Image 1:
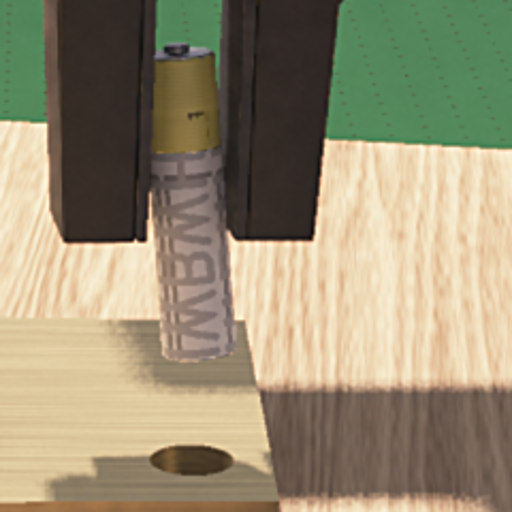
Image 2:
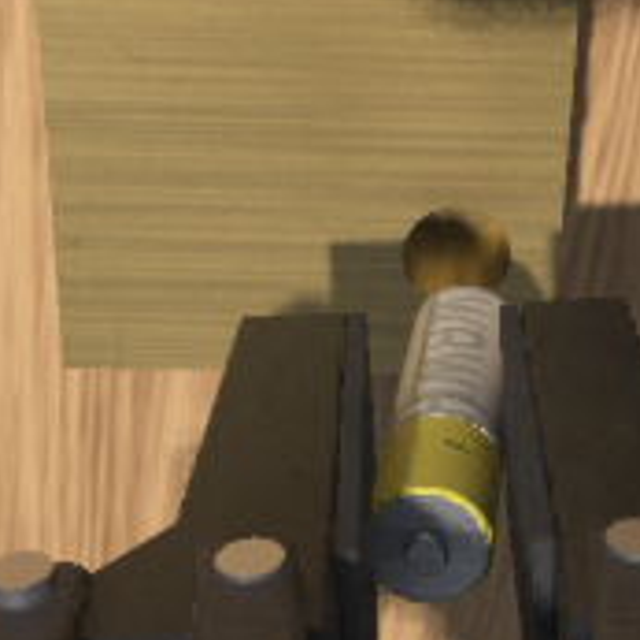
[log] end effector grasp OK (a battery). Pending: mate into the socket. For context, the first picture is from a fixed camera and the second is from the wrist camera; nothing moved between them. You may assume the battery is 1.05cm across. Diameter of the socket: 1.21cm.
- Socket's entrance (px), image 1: (191, 459)
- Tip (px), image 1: (200, 352)
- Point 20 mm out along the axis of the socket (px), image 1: (199, 330)
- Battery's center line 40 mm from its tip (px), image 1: (179, 80)
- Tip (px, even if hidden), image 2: (465, 332)
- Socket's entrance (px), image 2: (456, 255)
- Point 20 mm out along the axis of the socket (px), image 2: (464, 347)
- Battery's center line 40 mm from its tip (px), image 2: (431, 524)
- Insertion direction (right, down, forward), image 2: [-0.03, -0.47, 0.88]
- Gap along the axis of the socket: 1.7 cm
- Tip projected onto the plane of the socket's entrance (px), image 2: (459, 257)
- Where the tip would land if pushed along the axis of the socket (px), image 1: (194, 460)
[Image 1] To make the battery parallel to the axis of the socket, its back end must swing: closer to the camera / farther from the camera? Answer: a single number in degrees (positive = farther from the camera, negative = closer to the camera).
-7
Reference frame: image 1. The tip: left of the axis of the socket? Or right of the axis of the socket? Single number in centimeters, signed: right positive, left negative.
0.0
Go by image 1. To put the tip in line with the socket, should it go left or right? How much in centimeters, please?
0.0 cm
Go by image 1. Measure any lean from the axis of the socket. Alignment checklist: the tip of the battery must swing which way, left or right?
left
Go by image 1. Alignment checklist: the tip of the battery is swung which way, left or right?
right
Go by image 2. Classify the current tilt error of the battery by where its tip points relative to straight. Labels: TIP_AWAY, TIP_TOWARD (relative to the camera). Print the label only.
TIP_AWAY
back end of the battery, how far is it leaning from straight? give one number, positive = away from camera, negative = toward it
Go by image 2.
-8°
